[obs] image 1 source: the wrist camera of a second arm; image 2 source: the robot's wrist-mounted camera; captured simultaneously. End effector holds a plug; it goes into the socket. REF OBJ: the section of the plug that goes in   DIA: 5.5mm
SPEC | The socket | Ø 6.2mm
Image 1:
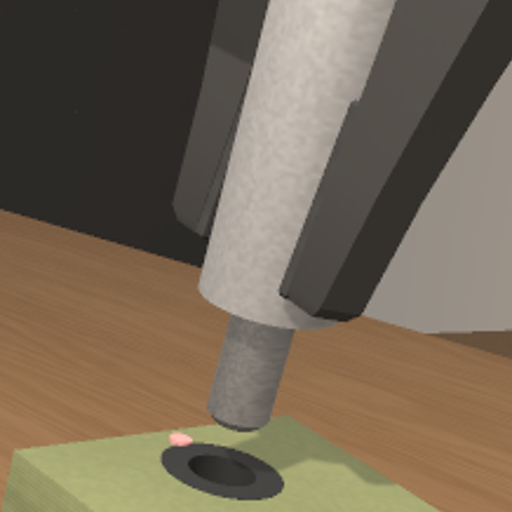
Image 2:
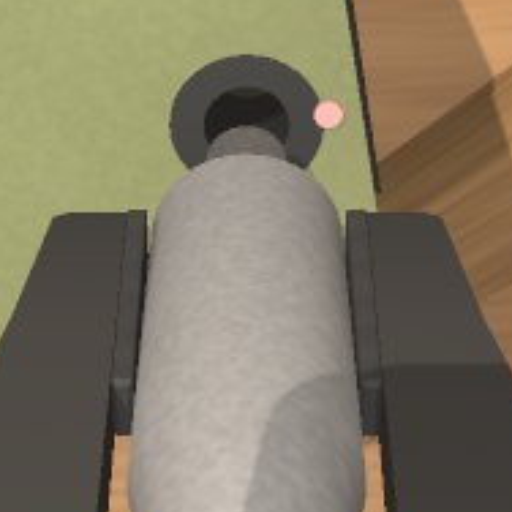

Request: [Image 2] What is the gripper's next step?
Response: It's lined up and straight, so push it straight in.
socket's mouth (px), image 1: (222, 471)
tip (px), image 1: (235, 422)
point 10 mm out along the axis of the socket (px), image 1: (251, 364)
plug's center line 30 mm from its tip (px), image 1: (332, 67)
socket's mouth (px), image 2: (246, 125)
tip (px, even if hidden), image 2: (246, 156)
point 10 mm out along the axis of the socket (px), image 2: (246, 194)
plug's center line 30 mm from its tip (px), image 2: (246, 423)
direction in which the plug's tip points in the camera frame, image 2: [0.02, -0.52, 0.85]
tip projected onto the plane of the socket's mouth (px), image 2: (246, 125)
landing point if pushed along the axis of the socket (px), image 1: (222, 471)
